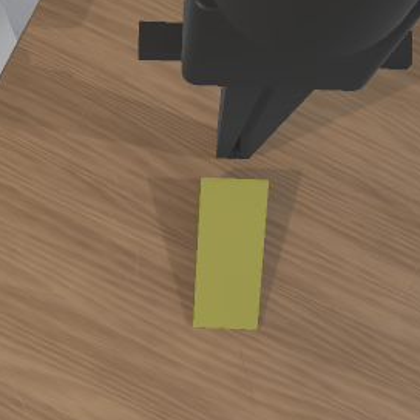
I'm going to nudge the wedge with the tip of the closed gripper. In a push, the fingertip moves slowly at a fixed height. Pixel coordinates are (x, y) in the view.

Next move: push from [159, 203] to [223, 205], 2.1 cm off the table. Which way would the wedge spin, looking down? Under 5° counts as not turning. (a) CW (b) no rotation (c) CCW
a
